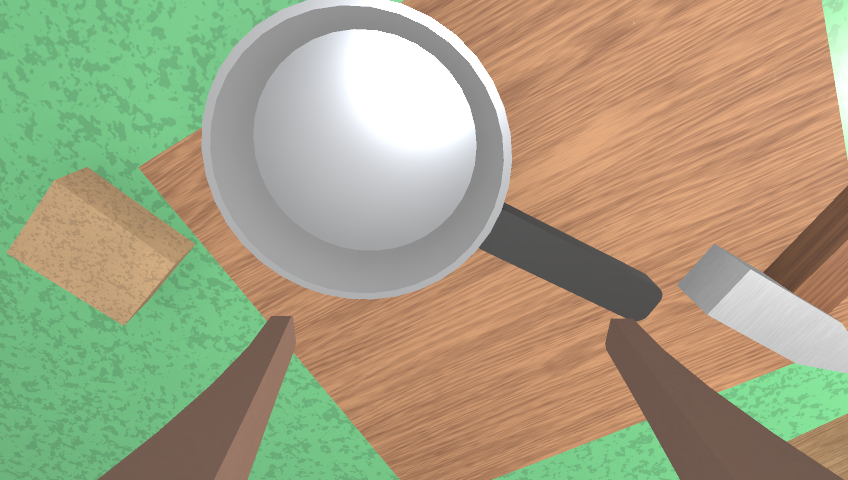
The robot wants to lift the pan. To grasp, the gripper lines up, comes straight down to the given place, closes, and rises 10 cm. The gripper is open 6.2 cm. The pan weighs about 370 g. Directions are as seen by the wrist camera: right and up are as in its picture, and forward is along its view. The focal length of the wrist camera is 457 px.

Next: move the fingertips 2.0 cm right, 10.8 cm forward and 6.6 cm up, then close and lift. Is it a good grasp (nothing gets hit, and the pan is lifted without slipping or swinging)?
No.

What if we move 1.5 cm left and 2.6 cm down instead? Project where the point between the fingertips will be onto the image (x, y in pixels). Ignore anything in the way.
(378, 464)

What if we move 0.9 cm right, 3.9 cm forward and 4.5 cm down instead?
(476, 464)

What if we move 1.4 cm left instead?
(380, 330)
